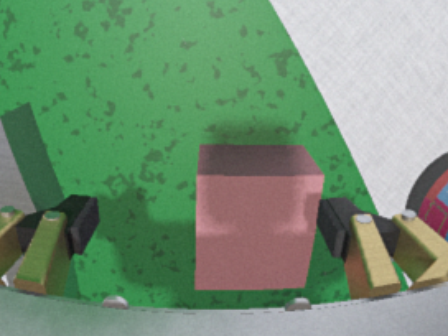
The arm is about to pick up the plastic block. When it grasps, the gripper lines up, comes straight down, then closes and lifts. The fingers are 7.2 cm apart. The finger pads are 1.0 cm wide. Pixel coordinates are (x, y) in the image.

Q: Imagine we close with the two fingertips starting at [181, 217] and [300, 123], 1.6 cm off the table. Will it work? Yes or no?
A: No
